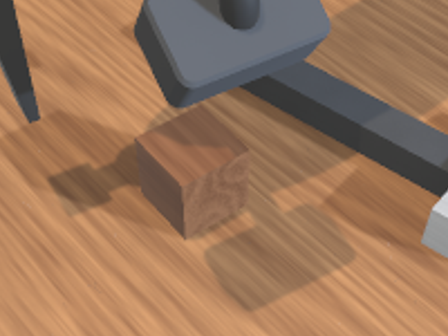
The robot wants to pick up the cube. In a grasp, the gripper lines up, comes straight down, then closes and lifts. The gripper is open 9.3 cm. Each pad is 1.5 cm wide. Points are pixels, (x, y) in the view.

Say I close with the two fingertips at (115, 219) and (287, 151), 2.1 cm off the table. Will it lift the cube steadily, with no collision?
Yes
